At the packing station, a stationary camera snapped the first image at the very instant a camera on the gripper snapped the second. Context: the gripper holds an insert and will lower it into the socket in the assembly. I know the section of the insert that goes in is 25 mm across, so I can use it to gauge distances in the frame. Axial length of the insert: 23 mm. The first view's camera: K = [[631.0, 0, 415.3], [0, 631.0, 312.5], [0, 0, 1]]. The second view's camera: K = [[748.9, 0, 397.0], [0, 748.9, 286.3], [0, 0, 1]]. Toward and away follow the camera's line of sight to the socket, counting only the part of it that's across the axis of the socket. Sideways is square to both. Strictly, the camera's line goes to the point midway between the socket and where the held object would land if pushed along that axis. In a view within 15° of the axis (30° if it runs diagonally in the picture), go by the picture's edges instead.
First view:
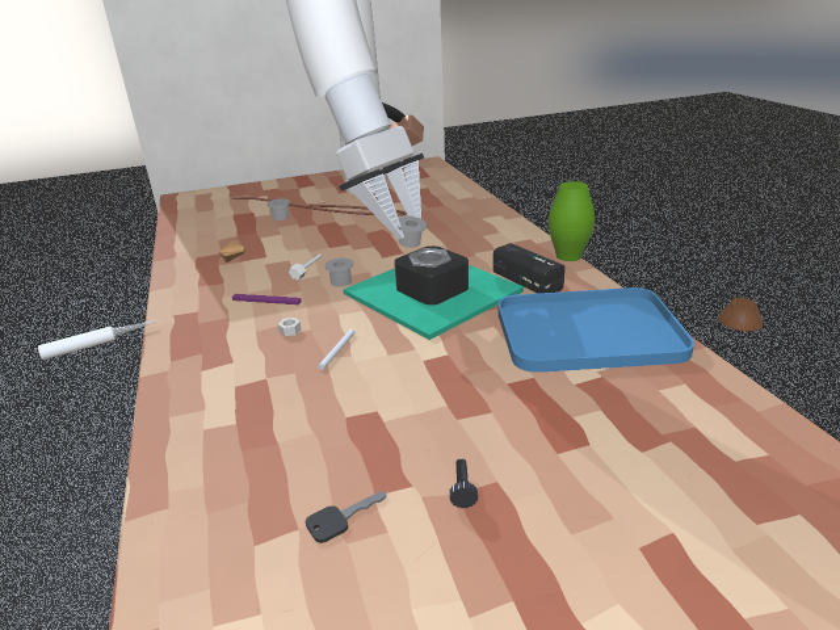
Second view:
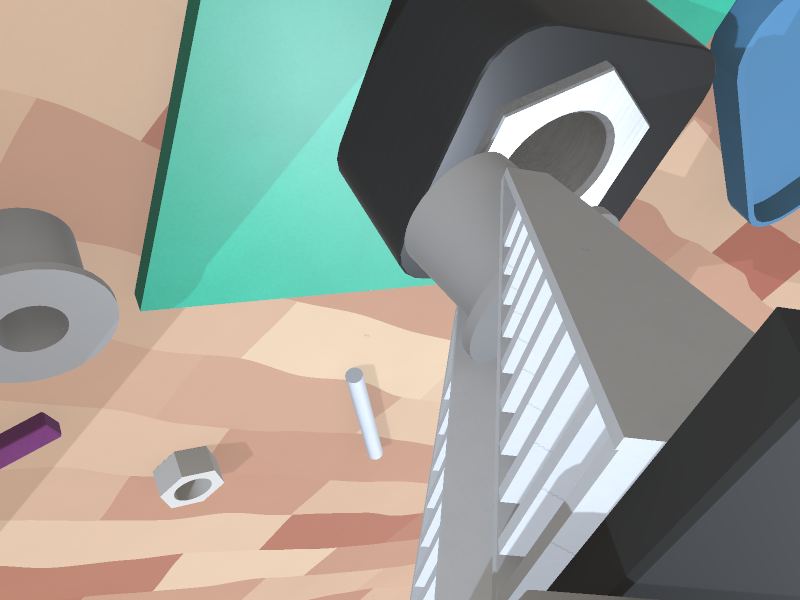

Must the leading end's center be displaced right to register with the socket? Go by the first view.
Yes

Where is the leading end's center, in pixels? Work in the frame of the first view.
[409, 241]

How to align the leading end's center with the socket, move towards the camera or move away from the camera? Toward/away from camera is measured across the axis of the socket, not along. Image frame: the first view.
Towards

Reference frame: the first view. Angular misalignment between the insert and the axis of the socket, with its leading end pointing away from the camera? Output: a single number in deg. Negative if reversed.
8

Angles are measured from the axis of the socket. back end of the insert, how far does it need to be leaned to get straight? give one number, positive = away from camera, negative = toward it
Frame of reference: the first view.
+8°

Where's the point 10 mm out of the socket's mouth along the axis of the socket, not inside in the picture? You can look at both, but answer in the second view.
[582, 200]

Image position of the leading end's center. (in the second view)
[458, 208]

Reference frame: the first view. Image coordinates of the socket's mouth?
[429, 256]

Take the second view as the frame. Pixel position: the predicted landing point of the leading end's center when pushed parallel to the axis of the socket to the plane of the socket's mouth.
[435, 177]

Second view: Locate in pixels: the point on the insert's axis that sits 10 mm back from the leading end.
[494, 242]

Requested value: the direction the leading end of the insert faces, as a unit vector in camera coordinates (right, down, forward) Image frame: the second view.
[-0.60, -0.66, 0.45]

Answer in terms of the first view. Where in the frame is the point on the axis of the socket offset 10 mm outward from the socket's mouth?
[429, 247]

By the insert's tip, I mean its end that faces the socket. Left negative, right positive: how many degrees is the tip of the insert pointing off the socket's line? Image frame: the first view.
-8°

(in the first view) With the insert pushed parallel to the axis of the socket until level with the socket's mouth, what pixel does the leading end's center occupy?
[409, 249]

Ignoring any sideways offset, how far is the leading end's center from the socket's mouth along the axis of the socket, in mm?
9.1 mm

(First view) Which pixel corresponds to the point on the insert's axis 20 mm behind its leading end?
[411, 226]

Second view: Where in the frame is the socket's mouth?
[554, 170]

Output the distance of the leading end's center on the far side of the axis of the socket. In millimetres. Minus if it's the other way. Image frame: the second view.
-23.7

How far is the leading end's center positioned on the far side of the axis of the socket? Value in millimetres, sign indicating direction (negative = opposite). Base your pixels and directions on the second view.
-23.7
